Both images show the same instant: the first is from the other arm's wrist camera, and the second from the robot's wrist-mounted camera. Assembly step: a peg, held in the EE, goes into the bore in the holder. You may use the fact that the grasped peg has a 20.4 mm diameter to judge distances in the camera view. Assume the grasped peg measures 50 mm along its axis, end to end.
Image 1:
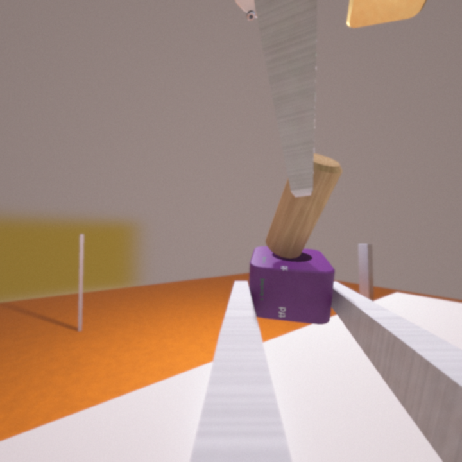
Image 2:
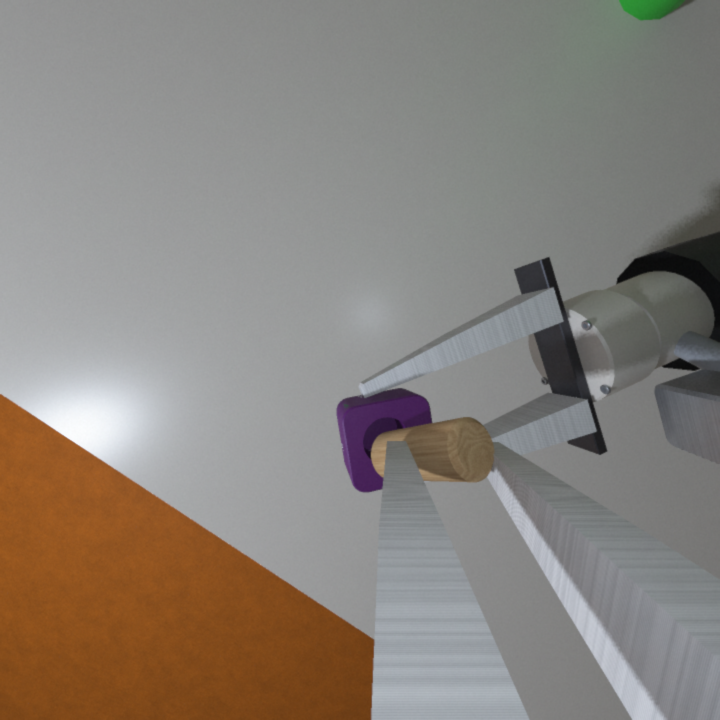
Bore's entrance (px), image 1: (291, 255)
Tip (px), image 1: (282, 248)
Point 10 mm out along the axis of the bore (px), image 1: (292, 238)
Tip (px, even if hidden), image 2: (388, 455)
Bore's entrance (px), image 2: (386, 441)
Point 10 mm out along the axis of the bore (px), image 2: (392, 447)
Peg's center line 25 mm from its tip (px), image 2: (425, 452)
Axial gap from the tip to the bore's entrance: 3.9 mm
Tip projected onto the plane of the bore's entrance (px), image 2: (386, 452)
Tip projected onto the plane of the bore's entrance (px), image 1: (281, 254)
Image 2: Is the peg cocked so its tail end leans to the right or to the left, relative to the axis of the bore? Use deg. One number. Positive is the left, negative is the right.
-19
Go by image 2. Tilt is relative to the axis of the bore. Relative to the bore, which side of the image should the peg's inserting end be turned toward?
Right
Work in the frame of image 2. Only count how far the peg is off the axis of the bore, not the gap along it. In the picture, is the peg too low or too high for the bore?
It's too low in the picture.
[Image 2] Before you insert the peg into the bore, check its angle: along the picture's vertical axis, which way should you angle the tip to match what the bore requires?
Up
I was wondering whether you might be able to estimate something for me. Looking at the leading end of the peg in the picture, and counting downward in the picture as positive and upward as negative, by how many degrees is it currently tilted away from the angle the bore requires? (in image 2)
+18°
